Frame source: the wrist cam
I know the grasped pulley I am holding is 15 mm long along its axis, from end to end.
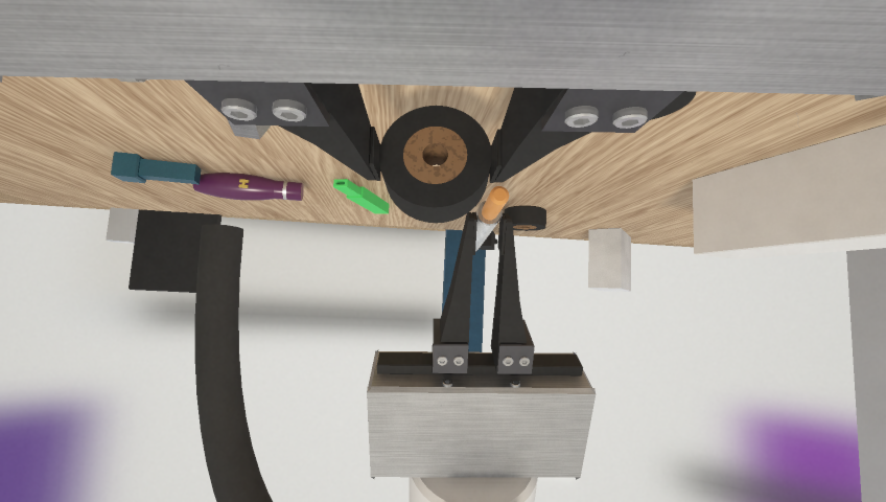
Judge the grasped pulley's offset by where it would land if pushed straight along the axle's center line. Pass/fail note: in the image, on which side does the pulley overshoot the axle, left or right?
Left

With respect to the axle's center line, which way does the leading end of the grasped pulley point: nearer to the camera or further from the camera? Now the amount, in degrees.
nearer, 6.9°

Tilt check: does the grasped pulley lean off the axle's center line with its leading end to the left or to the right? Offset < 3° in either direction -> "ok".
right

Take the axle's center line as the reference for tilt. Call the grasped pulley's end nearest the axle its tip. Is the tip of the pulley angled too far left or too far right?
Too far right

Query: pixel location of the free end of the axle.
x=500, y=194

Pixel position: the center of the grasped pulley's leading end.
x=436, y=175

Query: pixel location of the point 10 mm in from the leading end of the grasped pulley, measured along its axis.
x=435, y=161

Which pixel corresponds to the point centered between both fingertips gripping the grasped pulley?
x=435, y=165

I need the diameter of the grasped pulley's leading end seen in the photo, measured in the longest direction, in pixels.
102 px

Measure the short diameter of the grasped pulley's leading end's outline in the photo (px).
93 px

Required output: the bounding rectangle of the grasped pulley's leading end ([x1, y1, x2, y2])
[385, 130, 487, 223]

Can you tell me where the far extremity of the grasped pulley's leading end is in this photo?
x=451, y=132

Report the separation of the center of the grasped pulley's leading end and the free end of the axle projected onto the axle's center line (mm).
20.3 mm
